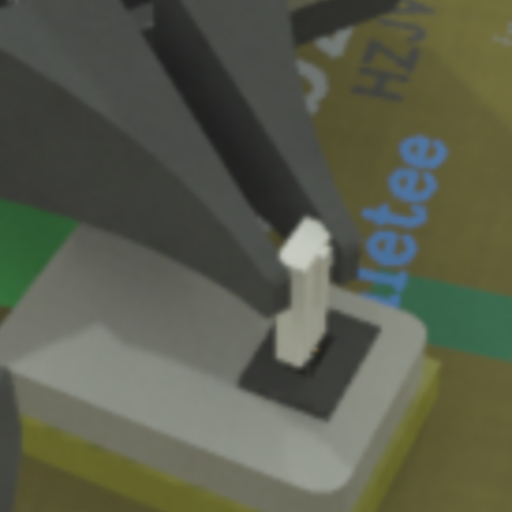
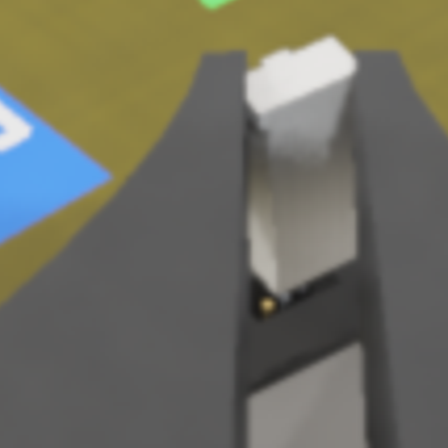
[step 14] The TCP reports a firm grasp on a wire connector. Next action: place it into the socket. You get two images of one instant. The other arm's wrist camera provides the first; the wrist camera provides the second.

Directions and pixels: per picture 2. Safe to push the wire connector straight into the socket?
No. Swing the wire connector's rear end 2° right, pivoting on its tip. Shift the wire connector 0.18 cm left. Then push it straight in.
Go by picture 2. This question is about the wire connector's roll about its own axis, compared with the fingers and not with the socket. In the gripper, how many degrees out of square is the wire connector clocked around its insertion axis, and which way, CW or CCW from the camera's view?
32° CCW
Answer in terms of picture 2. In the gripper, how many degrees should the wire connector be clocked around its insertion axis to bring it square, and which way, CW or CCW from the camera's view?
32° CW
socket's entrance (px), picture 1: (309, 351)
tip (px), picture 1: (300, 345)
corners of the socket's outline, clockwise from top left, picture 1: (308, 326), (335, 336), (311, 377), (282, 367)
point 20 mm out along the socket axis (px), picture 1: (311, 271)
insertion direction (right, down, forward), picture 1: [-0.06, 0.63, 0.77]
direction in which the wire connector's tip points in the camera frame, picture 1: [-0.08, 0.66, 0.74]
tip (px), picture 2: (305, 263)
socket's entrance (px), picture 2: (285, 285)
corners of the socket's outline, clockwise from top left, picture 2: (228, 289), (312, 250), (342, 281), (257, 322)
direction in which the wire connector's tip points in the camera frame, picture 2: [0.04, 0.78, 0.62]
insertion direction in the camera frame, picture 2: [0.00, 0.80, 0.60]
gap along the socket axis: 0.29 cm
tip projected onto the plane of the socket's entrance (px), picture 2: (304, 285)
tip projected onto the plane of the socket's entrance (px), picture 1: (300, 356)
